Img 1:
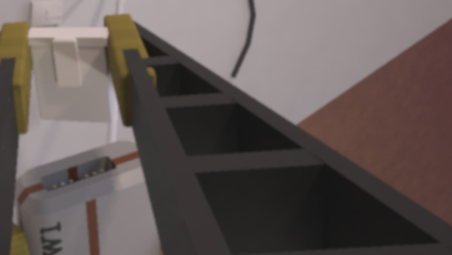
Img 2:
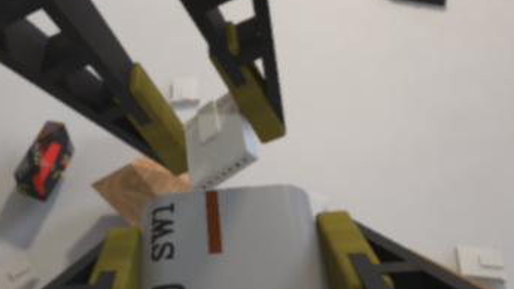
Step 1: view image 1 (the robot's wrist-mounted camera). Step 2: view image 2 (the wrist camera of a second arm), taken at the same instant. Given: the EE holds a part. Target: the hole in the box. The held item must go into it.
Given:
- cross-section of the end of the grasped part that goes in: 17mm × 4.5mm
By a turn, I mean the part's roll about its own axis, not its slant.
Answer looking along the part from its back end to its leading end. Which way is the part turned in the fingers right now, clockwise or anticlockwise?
Clockwise
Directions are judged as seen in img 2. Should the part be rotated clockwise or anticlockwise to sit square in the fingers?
Clockwise
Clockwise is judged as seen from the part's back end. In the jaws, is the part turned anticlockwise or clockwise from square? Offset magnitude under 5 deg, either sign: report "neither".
Clockwise
